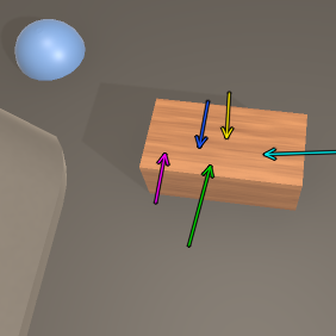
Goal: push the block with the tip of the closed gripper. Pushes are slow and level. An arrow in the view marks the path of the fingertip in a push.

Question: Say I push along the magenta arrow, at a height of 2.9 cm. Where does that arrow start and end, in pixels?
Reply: From (155, 202) to (164, 154)

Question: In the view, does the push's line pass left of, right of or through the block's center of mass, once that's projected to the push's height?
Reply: Left of it

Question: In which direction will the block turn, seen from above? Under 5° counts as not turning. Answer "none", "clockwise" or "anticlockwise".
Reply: clockwise
